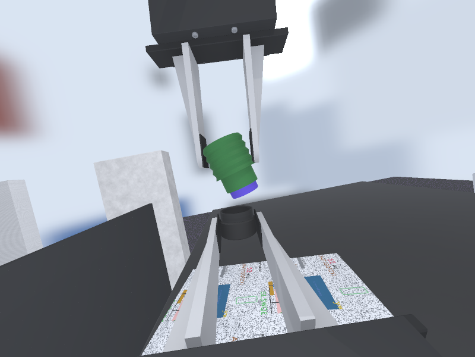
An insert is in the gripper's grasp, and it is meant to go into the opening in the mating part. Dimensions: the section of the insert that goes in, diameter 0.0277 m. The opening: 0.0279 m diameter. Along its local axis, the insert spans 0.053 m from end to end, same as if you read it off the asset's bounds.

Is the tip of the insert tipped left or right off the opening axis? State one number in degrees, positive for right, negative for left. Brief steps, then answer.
Tip at (245, 192)
50 mm back along its center line: (222, 145)
If it were straight, that would be at (239, 140)
The difference has a component of 17.0 px left
At about 1.05 px/mm, that's 17.0 / 1.05 = 16.2 mm
Its back end leans asin(16.2 / 50) = 19° that way, so its tip points right
So: 19

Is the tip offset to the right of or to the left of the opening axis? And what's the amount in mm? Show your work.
Tip at (245, 192), opening at (236, 209)
Gap along the axis ≈ 16.2 mm
Pushed straight in, it lands at (247, 208)
Its miss has a component of 11.4 px right
Scale that way ≈ 1.01 px/mm
Offset = 11.4 / 1.01 = 11.3 mm
So: Right, 11.3 mm

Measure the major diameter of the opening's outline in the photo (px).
28 px

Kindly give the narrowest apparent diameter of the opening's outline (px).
7 px

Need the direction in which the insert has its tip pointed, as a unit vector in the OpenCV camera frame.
[0.44, 0.90, 0.05]

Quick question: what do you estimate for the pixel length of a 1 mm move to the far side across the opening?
0.2

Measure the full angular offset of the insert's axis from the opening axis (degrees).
19°
